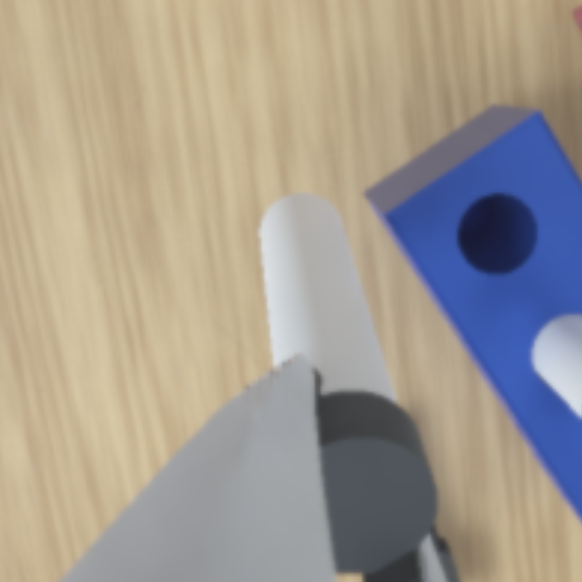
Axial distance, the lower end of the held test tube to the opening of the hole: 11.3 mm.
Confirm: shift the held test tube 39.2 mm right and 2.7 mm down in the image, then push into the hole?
No. Tilt the held test tube's rear end 11.9° up in the image, pivoting on its tip. Then make that move, and guide it straight in.
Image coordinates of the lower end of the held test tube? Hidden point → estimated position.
(301, 231)
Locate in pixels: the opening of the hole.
(497, 234)
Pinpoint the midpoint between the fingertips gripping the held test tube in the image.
(341, 449)
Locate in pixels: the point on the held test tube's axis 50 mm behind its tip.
(325, 347)
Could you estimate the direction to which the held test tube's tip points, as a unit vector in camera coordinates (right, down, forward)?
[-0.13, -0.45, 0.89]
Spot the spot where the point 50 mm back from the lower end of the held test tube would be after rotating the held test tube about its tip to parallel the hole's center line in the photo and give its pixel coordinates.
(316, 278)
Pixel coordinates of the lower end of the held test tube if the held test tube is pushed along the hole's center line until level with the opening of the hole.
(299, 223)
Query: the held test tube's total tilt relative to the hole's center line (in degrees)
12.0°
